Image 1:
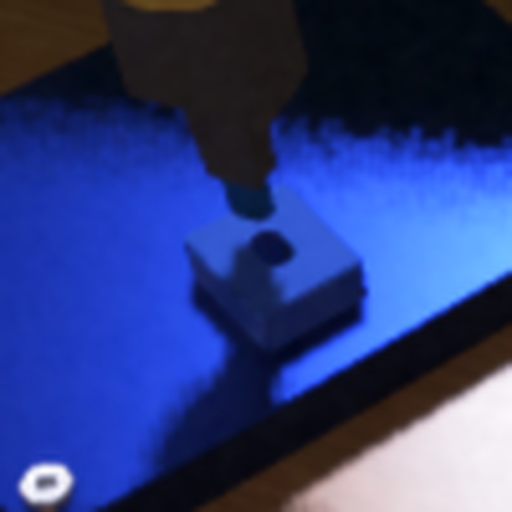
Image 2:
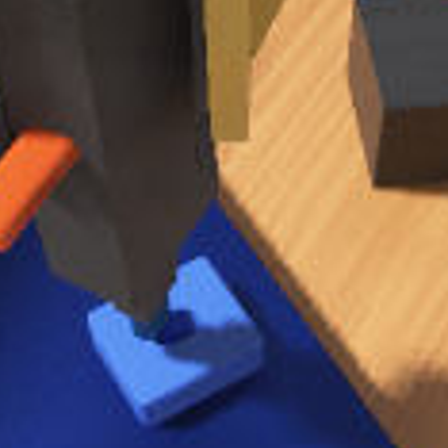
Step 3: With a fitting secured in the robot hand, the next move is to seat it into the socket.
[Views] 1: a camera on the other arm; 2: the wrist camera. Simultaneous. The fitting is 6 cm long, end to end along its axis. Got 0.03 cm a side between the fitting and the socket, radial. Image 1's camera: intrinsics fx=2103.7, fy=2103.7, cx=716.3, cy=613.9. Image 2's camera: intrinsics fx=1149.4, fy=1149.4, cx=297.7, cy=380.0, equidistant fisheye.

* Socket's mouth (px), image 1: [272, 247]
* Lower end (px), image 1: [252, 209]
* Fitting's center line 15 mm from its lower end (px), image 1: [225, 107]
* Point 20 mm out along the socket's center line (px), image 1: [242, 113]
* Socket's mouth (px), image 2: [174, 327]
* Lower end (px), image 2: [151, 320]
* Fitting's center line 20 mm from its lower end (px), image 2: [134, 221]
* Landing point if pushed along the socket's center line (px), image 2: [154, 338]
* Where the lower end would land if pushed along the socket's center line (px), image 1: [258, 234]

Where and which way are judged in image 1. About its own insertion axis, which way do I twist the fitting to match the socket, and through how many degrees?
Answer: Clockwise, through 29 degrees.

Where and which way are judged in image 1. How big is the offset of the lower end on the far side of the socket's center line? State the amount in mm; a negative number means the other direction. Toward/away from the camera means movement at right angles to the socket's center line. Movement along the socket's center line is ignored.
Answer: 2.4

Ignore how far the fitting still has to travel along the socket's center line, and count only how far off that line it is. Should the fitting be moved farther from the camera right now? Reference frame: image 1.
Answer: No

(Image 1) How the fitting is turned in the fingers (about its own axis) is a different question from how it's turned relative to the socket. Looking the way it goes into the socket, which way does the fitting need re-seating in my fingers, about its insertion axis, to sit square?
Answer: Counterclockwise

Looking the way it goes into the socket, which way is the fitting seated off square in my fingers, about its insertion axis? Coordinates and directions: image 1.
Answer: Clockwise
